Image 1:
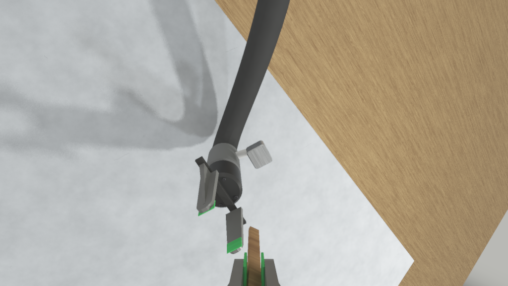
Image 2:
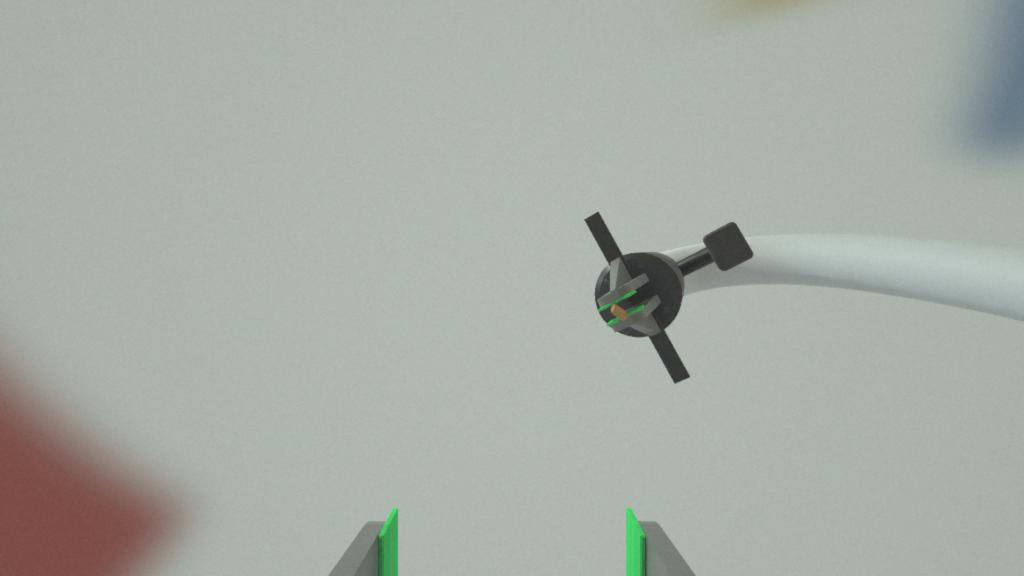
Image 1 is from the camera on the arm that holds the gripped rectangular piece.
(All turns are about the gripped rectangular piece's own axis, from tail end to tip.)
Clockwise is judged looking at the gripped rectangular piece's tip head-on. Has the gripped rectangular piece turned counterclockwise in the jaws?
Yes
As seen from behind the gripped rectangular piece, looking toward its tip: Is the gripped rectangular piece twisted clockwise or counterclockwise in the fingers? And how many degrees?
Clockwise, 26 deg
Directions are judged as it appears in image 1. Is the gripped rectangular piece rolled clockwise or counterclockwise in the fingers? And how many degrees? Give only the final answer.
Clockwise, 26 deg
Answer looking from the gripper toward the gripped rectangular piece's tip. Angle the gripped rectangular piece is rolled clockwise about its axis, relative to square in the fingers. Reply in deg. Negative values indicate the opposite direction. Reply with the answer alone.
26
